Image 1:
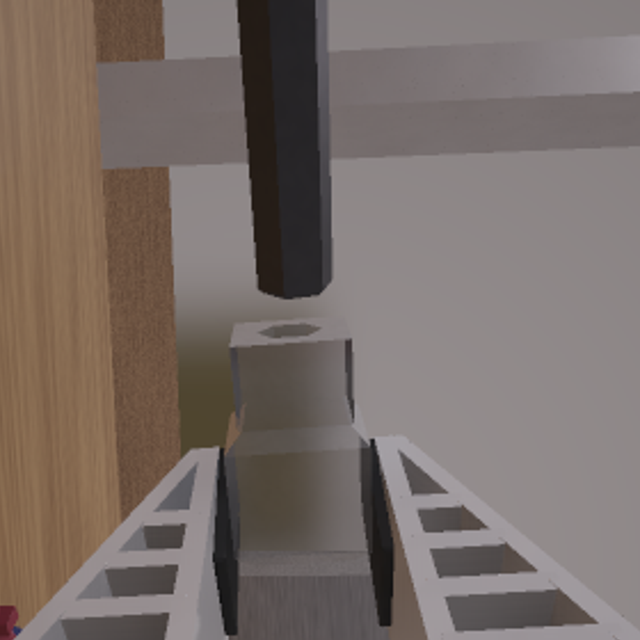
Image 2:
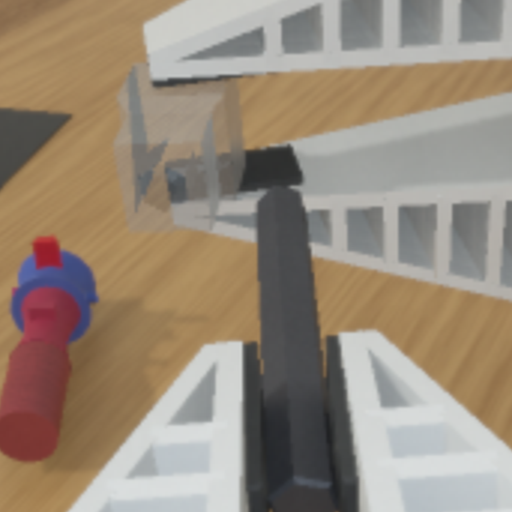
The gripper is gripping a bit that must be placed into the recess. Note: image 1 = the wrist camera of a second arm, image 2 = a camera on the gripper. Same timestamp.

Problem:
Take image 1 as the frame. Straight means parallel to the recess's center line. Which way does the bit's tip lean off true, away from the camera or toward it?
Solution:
Away
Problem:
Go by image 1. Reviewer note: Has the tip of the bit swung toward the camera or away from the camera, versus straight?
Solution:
The tip has swung 8° away from the camera.
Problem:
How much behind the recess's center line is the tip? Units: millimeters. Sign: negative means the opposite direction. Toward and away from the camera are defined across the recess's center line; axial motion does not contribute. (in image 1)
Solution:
-15
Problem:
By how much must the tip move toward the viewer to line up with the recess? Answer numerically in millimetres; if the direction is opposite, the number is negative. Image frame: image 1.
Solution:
-15
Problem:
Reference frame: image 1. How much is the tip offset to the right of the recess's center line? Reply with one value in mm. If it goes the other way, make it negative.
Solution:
+1
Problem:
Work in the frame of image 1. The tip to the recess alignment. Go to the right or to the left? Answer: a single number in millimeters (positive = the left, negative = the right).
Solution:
+1
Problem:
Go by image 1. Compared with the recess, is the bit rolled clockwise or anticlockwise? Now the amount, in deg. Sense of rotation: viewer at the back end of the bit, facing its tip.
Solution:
12° anticlockwise
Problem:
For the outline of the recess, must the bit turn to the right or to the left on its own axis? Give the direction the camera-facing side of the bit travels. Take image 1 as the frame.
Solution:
Left
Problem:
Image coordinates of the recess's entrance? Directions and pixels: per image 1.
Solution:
x=289, y=330
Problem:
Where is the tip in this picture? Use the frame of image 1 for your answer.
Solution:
x=295, y=289
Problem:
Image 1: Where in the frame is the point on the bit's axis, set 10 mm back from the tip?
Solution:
x=289, y=150
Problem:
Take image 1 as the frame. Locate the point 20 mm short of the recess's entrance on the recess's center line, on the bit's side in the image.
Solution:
x=275, y=102
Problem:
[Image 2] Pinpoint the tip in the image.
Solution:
x=281, y=206
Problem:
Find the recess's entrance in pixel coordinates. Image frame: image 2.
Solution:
x=163, y=188
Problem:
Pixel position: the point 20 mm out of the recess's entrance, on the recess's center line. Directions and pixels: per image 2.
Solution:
x=130, y=274
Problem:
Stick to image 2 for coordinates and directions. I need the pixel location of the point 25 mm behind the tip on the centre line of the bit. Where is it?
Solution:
x=290, y=324
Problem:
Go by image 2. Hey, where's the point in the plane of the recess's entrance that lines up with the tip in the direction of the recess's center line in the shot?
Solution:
x=286, y=181
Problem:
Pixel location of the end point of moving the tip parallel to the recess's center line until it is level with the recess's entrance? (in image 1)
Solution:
x=300, y=369
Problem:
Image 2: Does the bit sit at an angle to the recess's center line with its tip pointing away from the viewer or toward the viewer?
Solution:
Away
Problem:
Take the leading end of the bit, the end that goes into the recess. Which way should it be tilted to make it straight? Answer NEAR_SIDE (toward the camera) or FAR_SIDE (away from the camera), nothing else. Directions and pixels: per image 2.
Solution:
NEAR_SIDE
